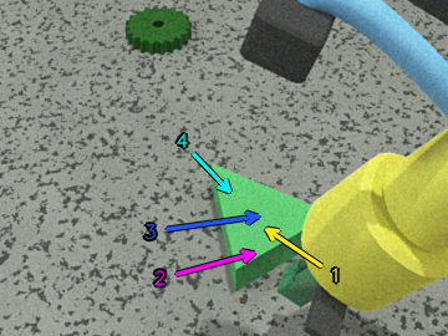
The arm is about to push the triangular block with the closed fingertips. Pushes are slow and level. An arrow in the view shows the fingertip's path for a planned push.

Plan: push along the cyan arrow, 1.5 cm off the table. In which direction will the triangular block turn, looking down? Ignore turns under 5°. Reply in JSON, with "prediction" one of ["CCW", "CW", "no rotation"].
{"prediction": "no rotation"}
